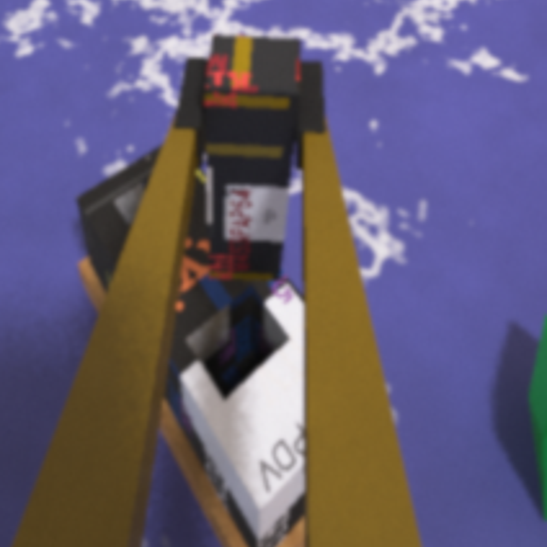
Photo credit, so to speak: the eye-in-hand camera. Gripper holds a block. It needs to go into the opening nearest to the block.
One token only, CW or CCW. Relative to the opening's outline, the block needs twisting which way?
CCW

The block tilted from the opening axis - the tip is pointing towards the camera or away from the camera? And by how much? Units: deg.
5 degrees away

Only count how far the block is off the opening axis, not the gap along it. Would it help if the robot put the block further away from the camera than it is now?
No

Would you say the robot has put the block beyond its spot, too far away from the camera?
Yes

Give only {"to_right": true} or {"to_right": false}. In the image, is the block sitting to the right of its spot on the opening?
{"to_right": true}

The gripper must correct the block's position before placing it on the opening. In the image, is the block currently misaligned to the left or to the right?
To the right

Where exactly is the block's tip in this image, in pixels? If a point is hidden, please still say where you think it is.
(246, 253)

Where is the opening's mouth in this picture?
(238, 339)

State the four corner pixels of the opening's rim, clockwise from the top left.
(185, 339), (251, 284), (291, 338), (224, 401)

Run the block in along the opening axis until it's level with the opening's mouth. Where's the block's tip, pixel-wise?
(246, 317)
